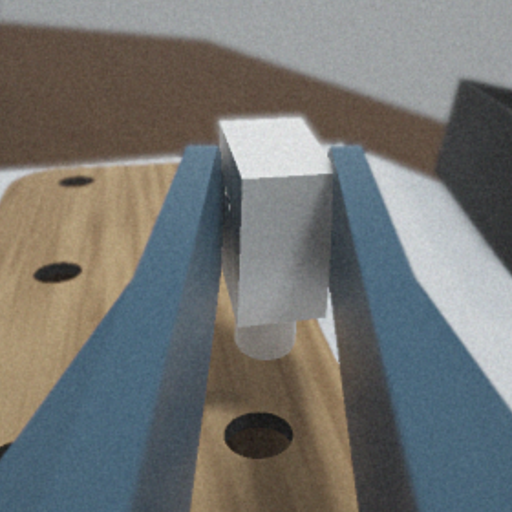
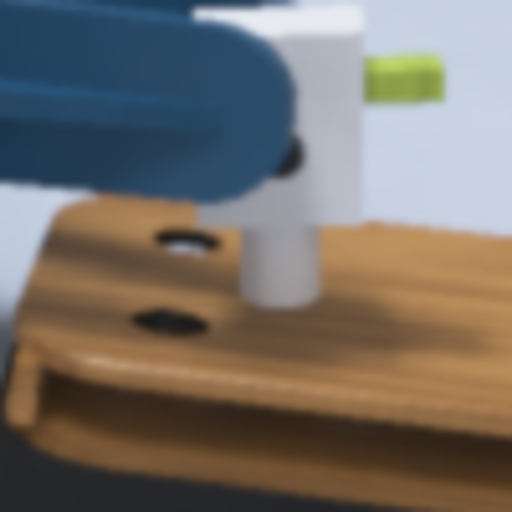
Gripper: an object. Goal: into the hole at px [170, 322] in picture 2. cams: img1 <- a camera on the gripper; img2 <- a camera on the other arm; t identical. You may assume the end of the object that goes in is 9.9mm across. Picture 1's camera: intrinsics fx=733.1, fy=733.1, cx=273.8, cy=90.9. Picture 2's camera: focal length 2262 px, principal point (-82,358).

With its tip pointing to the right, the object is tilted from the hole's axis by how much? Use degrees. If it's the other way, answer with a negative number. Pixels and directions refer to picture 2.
8
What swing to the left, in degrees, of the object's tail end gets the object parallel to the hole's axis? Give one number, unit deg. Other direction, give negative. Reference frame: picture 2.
-8
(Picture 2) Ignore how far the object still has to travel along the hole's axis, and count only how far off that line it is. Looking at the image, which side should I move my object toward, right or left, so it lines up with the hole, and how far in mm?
Left, 13.4 mm
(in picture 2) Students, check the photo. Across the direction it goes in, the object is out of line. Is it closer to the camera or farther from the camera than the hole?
Closer
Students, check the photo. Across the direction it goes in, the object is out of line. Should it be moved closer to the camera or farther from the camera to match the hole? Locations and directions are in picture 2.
Farther
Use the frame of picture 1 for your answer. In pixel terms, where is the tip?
(264,340)
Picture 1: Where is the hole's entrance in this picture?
(258,434)
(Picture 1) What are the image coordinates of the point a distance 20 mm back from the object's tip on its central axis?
(270,233)
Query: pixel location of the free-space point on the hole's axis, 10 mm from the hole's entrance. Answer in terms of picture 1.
(258,373)
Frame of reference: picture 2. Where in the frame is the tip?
(281,294)
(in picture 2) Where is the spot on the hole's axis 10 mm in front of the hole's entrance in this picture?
(178,249)
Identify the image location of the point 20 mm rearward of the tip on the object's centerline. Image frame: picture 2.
(279,140)
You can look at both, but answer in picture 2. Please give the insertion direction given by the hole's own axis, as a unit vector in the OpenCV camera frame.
[-0.06, 0.92, 0.38]
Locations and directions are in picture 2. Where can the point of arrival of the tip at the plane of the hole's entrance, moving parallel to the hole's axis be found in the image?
(274,344)
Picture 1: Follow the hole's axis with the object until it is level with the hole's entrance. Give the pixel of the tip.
(264,377)
